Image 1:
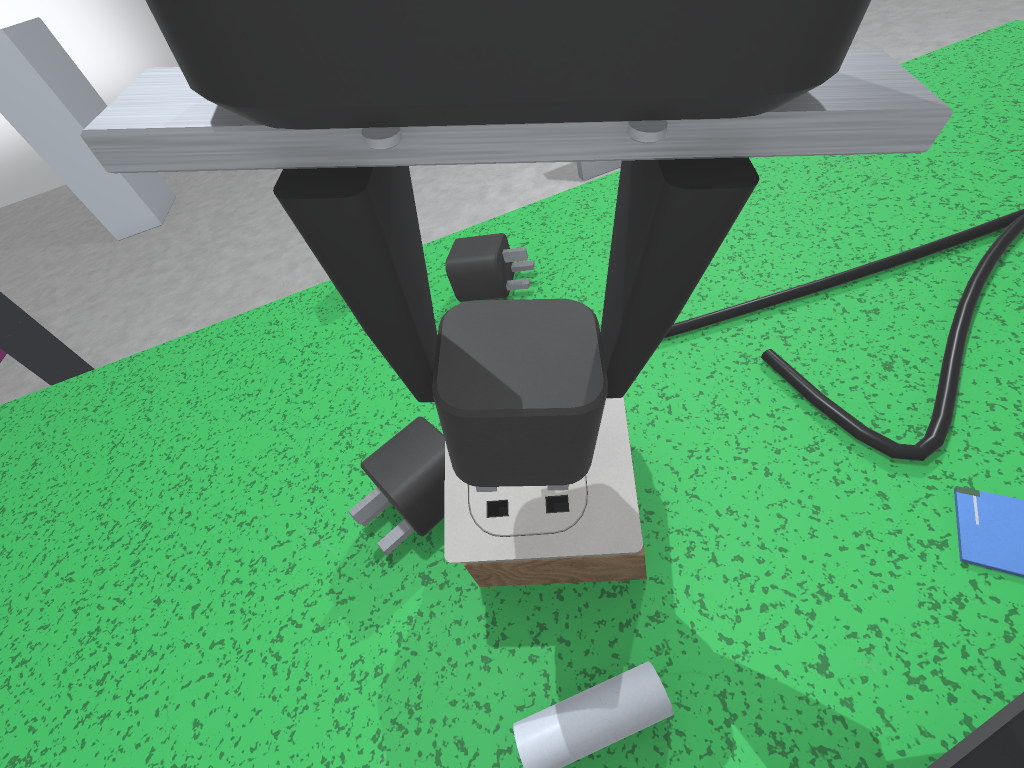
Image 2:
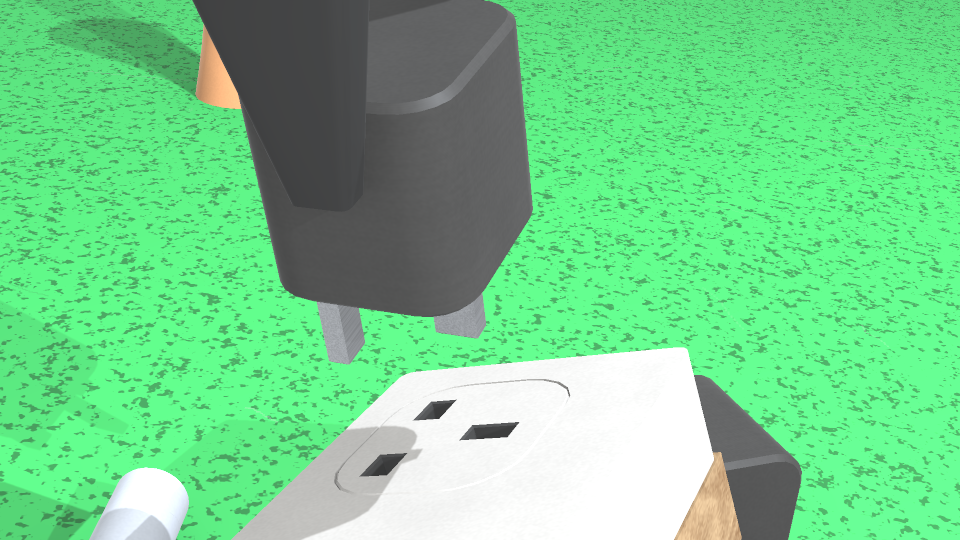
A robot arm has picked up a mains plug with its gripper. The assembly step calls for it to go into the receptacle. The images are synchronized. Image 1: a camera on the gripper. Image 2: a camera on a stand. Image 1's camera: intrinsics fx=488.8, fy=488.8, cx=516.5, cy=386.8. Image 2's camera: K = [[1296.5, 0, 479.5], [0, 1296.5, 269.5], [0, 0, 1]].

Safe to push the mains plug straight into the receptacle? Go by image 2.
Not yet. Tilt the mains plug's tail end 7° left and 19° farther from the camera, pivoting on its tip. Move the mains plug 5 mm farther from the camera. Then guide it straight in.
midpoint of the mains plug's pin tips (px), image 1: x=521, y=458
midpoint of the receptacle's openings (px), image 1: x=525, y=480
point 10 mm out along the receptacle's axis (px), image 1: x=519, y=475
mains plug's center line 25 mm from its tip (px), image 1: x=520, y=416
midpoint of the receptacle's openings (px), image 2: x=453, y=433
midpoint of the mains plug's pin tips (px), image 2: x=422, y=324
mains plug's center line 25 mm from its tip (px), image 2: x=403, y=204
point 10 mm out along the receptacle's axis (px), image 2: x=439, y=385
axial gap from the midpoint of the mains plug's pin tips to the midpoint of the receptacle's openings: 23 mm
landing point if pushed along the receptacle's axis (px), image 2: x=458, y=442
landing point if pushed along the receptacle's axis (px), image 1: x=535, y=471

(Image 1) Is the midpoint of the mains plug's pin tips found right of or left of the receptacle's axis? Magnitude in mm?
4 mm right

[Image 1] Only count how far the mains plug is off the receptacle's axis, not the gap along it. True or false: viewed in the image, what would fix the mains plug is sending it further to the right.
False
